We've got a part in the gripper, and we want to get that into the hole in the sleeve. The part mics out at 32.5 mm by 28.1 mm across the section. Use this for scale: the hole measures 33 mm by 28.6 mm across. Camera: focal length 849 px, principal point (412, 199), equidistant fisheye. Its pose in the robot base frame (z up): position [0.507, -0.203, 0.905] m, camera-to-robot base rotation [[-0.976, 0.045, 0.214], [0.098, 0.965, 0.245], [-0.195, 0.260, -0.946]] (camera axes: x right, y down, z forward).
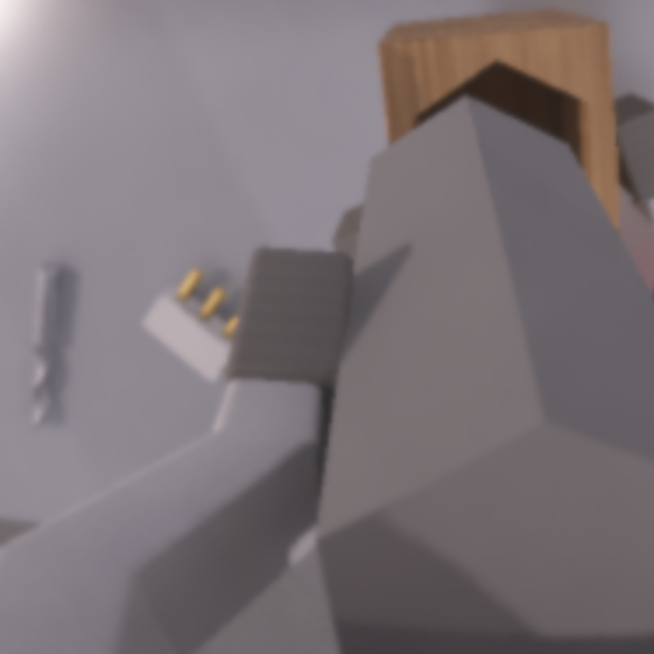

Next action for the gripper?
Tilt the part's rear end 6° up in the image, pivoting on its leading end. Move the part 5.9 mm right and 3.1 mm up in the image. Then slide it straight in.
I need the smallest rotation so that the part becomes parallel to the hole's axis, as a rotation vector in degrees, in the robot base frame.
[6, 1, 1]
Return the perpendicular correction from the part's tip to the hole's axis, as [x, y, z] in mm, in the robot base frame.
[-6.1, -2.5, -1.0]
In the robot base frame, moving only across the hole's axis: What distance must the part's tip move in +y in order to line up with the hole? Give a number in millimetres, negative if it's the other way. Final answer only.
-2.5
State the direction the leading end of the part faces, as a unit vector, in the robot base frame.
[0.18, -0.11, -0.98]
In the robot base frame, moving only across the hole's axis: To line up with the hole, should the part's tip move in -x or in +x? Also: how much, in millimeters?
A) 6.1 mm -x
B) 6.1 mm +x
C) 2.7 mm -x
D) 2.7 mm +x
A
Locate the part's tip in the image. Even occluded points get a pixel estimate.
(472, 204)
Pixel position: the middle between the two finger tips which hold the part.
(497, 334)
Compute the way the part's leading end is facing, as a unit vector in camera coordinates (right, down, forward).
[0.00, -0.35, 0.94]
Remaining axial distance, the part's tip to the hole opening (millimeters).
Unclear when looking along the axis: roughly 6 to 21 mm. A side view would settle it.
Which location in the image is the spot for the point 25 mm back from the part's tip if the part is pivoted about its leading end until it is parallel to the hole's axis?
(481, 260)
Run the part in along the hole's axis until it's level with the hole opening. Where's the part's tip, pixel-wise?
(468, 178)
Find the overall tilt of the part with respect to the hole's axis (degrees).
6
